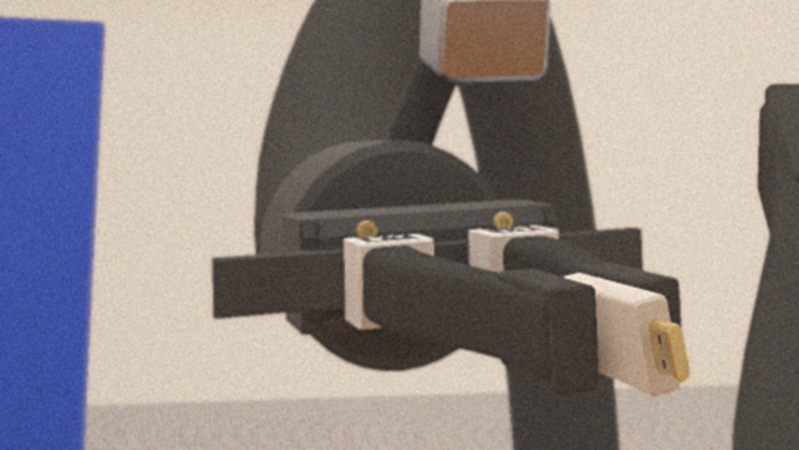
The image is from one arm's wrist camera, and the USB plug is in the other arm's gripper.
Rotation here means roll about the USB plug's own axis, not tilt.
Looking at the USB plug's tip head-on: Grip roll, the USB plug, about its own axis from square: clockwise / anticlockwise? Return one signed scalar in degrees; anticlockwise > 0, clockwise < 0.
+9
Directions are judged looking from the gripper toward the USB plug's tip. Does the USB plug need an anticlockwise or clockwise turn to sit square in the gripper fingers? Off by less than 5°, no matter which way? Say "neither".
anticlockwise
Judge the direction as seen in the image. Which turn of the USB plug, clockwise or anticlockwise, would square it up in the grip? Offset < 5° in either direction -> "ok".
clockwise
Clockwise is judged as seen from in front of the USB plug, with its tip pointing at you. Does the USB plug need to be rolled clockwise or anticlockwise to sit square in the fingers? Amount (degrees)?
clockwise, 9°
